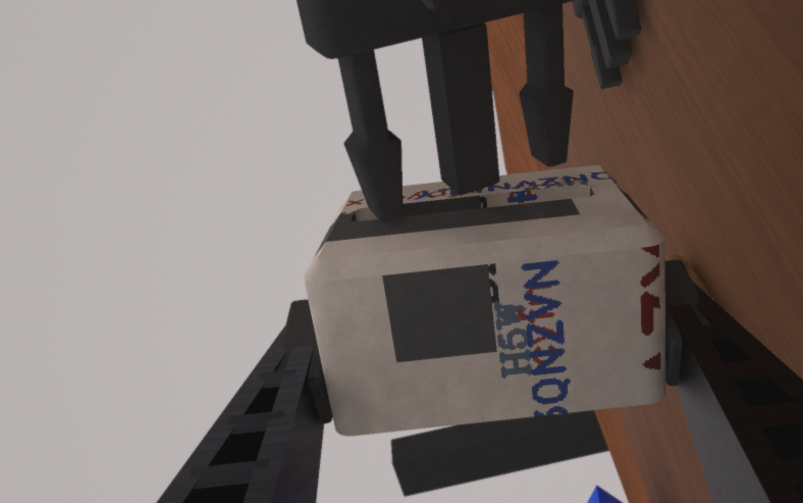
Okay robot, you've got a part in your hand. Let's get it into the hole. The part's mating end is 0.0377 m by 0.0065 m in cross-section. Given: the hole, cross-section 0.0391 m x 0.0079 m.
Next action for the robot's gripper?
Tilt the part's back end 13° away from the camera, pivoting on its leading end. Twist it 25° clockwise, as seen from its back end. Shift the part 2.2 mm towards the camera. Then guide it straight in.
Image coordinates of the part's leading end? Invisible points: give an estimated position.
(470, 183)
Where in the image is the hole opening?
(472, 202)
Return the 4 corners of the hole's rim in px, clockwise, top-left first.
(355, 208), (588, 183), (596, 195), (349, 222)
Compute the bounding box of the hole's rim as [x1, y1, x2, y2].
[349, 183, 596, 222]
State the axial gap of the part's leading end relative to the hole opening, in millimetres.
2.6 mm
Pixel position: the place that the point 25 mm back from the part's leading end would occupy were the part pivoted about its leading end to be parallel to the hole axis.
(452, 21)
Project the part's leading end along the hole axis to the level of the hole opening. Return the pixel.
(472, 199)
